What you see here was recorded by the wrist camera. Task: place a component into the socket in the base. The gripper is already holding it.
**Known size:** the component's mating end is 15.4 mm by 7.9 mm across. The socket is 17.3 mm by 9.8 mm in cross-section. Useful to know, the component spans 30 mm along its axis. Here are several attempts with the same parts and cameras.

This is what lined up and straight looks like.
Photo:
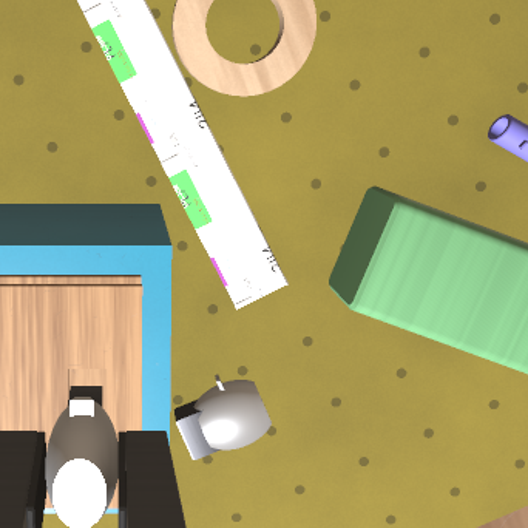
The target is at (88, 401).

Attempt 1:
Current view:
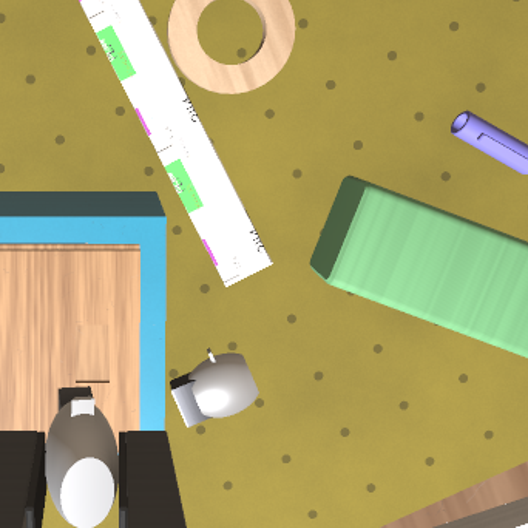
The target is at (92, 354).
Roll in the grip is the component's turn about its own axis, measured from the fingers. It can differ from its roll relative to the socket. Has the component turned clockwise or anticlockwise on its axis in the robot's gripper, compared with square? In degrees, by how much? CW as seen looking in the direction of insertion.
Clockwise, 1.4 degrees
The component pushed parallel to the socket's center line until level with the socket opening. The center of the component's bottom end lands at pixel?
(80, 366)

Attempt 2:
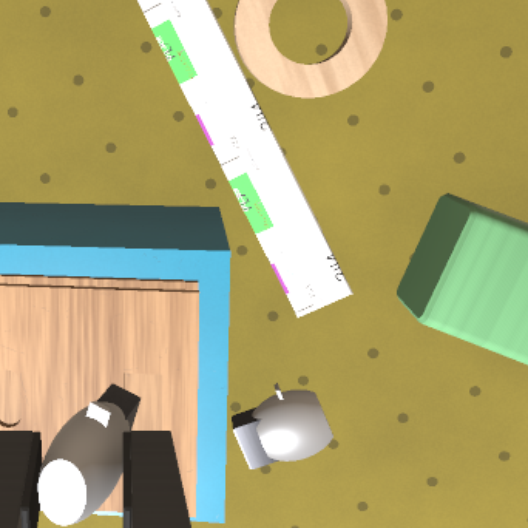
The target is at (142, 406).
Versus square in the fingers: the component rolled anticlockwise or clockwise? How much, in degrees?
Clockwise, 15.6 degrees
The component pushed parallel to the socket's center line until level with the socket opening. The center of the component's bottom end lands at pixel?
(122, 401)

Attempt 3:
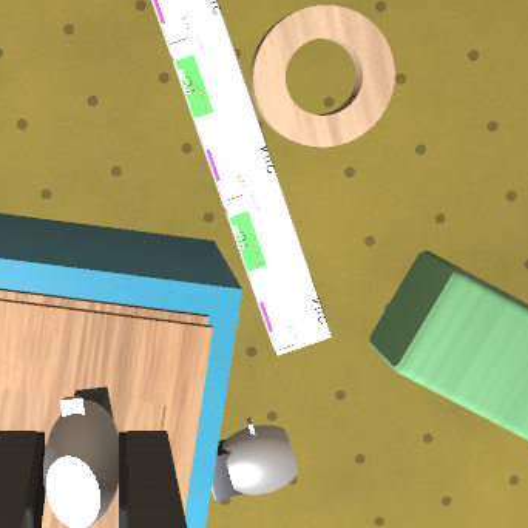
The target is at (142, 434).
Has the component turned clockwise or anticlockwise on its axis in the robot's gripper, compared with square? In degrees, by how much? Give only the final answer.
Anticlockwise, 10.3 degrees
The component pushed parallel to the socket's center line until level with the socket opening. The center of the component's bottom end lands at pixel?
(98, 405)
